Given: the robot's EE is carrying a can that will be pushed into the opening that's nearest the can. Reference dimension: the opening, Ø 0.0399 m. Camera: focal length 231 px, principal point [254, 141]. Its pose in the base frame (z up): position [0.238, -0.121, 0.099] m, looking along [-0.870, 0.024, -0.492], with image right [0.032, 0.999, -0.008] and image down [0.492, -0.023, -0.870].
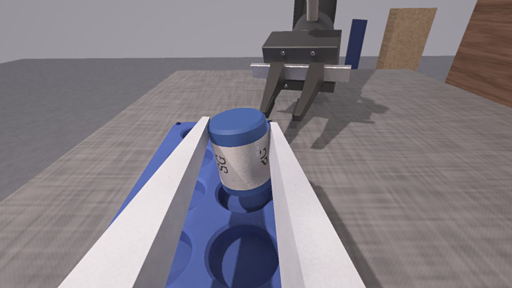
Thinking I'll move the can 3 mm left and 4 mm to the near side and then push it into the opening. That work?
Not yet. Tilt the can's rear end 7.3° right, pivoting on its lower end. Then make that move, and guide it straight in.

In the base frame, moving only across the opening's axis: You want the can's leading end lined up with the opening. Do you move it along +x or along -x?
+x

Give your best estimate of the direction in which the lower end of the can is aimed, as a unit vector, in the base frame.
[0.00, 0.13, -0.99]

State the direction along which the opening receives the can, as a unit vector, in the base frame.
[0.00, 0.00, -1.00]

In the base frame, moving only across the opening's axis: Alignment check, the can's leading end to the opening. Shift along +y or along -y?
-y

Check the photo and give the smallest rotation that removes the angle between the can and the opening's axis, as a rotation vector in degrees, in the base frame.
[-7, 0, 0]

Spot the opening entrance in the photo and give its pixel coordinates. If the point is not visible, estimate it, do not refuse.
[244, 190]

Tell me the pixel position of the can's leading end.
[247, 180]

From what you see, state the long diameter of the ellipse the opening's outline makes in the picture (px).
54

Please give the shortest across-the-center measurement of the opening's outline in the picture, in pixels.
36

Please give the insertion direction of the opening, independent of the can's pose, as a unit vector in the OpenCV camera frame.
[0.01, 0.87, 0.49]

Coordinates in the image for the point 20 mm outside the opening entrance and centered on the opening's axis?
[243, 168]

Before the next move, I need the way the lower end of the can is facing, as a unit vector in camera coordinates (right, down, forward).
[0.14, 0.86, 0.49]

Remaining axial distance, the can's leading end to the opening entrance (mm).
6 mm

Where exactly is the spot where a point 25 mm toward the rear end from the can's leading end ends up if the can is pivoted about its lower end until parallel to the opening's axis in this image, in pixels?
[247, 152]

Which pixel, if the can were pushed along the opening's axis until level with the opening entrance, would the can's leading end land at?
[248, 187]
